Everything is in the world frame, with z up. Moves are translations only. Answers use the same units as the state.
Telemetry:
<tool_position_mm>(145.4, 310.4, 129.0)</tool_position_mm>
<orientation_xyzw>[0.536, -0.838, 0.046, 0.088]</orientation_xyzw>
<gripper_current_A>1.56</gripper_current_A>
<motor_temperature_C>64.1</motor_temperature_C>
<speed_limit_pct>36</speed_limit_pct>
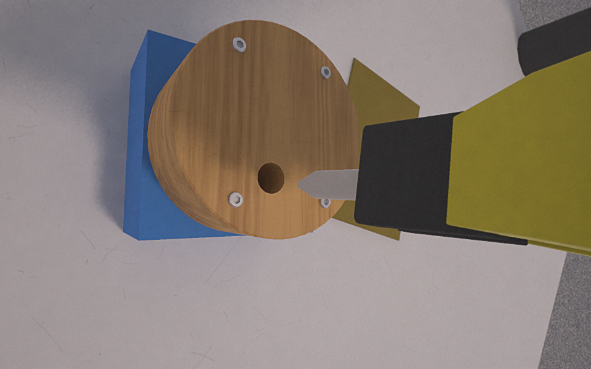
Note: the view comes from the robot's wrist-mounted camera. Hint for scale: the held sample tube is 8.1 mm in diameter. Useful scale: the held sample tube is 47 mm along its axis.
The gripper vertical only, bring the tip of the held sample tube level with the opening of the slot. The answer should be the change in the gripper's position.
(0.0, 0.0, -17.4)
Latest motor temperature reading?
64.1 C
